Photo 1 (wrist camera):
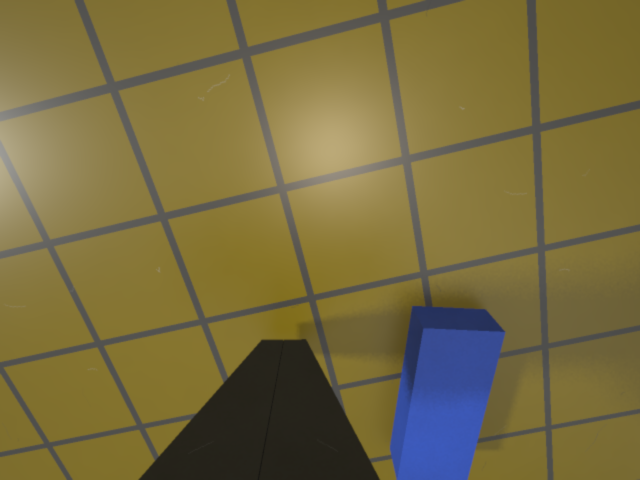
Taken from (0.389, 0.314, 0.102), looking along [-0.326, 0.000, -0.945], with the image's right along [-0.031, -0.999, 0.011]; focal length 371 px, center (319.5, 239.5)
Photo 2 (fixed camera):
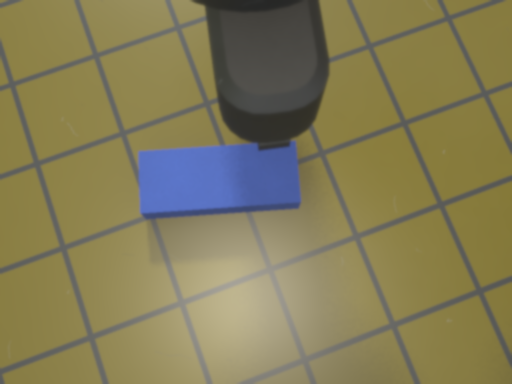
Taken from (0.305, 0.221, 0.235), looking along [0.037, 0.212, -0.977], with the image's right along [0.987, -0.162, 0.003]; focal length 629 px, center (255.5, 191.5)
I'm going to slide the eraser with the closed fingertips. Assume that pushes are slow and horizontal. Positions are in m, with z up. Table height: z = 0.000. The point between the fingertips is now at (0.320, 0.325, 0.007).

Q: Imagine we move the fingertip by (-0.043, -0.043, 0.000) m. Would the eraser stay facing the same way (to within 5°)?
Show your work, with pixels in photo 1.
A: The push goes from (284, 353) to (418, 455).
In photo 1, it goes mostly right.
The center of mass is at (440, 397).
The push's line passes below the center of mass.
Pushing right, below the center of mass, turns it counterclockwise.
Answer: No
